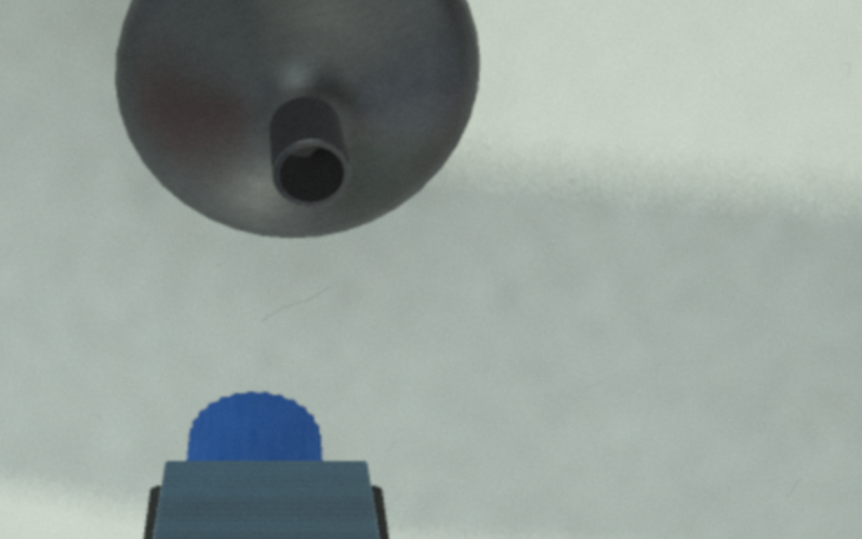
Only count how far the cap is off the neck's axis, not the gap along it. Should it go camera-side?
Yes.
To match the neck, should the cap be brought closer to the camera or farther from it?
Closer
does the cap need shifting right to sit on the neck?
yes
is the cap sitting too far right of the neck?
no
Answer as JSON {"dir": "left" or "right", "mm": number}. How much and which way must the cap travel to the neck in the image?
{"dir": "right", "mm": 9}
